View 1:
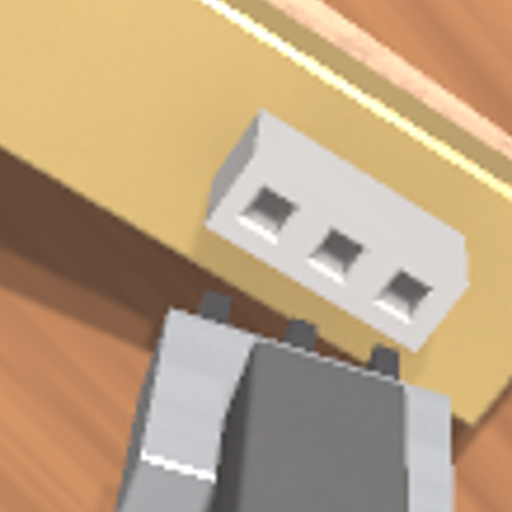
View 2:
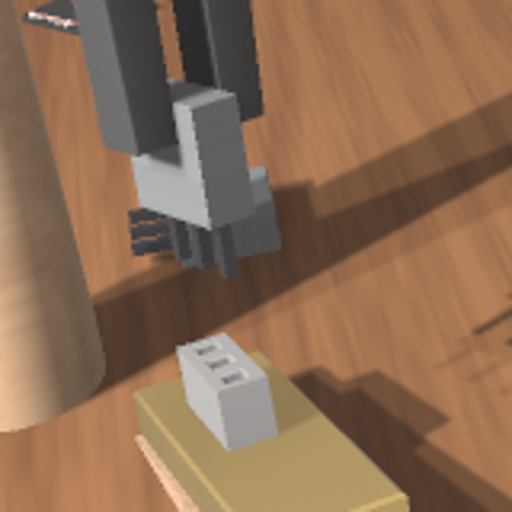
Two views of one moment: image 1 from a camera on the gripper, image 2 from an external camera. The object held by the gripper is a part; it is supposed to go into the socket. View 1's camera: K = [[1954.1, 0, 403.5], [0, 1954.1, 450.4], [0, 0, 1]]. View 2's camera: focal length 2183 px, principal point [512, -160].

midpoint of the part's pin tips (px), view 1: [299, 331]
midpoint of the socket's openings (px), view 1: [337, 256]
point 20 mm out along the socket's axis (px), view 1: [333, 355]
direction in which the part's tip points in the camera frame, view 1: [0.00, -0.57, 0.82]
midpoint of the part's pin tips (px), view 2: [206, 266]
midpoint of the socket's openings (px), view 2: [220, 361]
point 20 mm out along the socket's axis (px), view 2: [199, 256]
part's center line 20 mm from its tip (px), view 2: [187, 158]
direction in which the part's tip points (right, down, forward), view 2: [0.14, 0.98, 0.15]
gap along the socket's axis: 0.0192 m
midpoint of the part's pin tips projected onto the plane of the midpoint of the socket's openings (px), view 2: [226, 367]
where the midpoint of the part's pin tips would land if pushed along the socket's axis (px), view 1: [307, 236]
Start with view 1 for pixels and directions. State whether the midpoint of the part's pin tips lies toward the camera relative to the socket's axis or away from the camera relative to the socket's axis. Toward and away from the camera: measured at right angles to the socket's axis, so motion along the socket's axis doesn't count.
toward
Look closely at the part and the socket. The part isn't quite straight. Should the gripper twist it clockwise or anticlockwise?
clockwise
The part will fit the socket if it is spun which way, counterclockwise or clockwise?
clockwise
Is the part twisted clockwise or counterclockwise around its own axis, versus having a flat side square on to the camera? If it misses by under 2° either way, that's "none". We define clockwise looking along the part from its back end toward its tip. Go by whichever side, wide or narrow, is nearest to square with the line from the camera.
clockwise
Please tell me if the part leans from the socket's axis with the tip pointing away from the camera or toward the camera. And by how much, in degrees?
2° toward
